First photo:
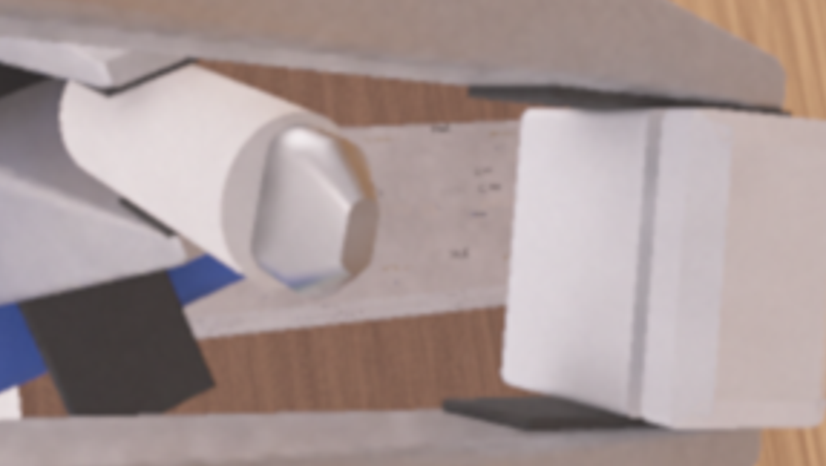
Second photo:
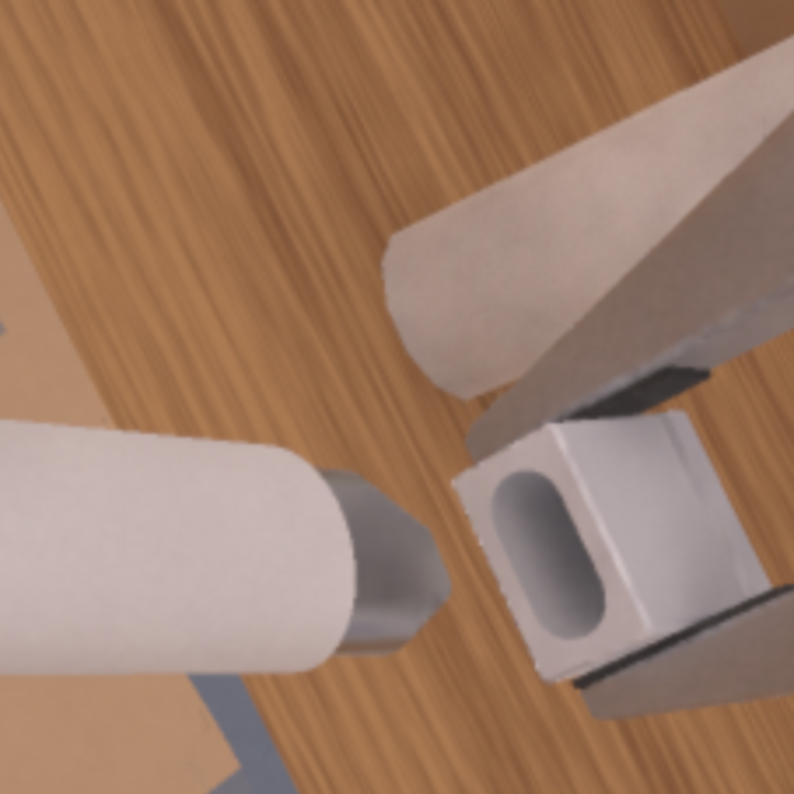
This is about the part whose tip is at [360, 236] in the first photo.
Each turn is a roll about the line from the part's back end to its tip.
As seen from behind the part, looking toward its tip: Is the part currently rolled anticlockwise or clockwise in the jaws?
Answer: Anticlockwise

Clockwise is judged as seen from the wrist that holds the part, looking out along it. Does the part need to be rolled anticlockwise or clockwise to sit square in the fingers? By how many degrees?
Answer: 31° clockwise

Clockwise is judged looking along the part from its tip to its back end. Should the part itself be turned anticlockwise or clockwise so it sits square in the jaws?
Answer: Anticlockwise
